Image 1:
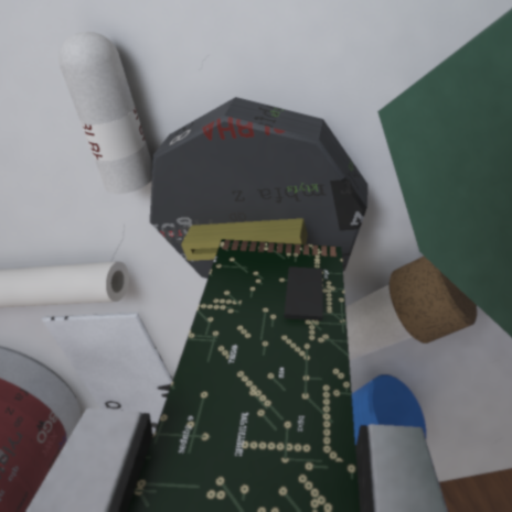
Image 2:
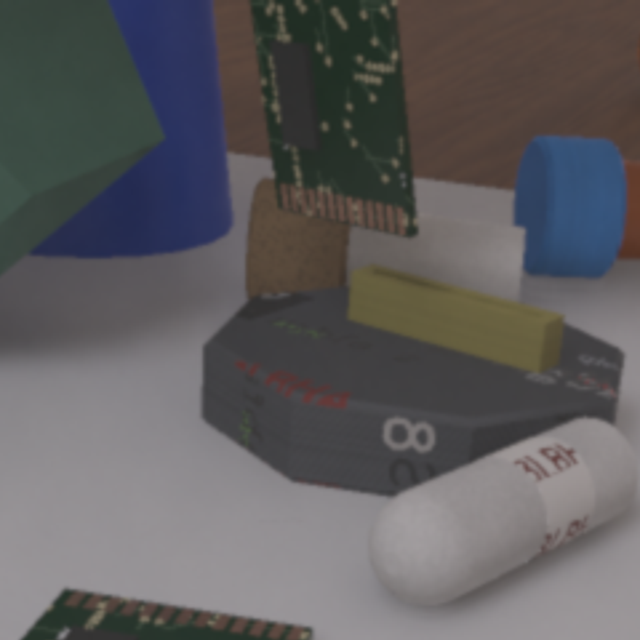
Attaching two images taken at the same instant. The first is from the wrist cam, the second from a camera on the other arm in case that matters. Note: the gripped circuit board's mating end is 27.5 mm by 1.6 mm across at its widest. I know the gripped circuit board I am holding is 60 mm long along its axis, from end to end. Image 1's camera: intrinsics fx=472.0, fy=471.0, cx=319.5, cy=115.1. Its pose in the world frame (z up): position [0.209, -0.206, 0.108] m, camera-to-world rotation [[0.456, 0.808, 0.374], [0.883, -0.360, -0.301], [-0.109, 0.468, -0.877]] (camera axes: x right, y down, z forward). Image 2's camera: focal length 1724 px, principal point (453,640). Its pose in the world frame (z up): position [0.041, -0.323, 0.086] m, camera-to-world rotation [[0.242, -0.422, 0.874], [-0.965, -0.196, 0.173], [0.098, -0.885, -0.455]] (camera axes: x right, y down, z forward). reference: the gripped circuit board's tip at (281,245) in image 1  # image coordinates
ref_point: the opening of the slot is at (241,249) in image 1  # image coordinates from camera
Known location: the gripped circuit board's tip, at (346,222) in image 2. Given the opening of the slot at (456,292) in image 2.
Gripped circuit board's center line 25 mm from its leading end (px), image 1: (270,326)
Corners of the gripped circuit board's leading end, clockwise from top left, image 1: (221,238), (341,246), (340,252), (221,244)
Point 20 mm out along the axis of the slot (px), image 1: (218,313)
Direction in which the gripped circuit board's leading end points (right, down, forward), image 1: [0.00, -0.33, 0.95]
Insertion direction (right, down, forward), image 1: [0.11, -0.47, 0.88]
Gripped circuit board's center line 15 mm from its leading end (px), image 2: (333,111)
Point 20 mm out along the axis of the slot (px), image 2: (470,147)
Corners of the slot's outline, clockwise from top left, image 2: (370,271), (377,269), (545,314), (539,317)
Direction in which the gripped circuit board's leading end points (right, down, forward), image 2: [0.09, 0.86, 0.50]
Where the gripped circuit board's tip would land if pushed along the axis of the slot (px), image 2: (341,281)
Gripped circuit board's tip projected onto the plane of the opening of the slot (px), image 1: (287,221)
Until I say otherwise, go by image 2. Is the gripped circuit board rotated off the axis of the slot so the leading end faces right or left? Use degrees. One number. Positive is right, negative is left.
11
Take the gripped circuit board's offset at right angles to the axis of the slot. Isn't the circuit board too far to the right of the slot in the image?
No
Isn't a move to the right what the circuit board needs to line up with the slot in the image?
Yes
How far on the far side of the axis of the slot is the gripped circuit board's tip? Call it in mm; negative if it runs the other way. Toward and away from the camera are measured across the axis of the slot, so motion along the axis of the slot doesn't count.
0.4
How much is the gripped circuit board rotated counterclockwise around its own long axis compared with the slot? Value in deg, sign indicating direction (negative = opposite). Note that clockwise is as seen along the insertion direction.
-14
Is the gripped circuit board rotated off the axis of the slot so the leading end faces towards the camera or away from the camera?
Away
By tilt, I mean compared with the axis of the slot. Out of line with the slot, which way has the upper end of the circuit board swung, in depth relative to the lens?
Toward the lens
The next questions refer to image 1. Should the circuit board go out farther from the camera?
Yes
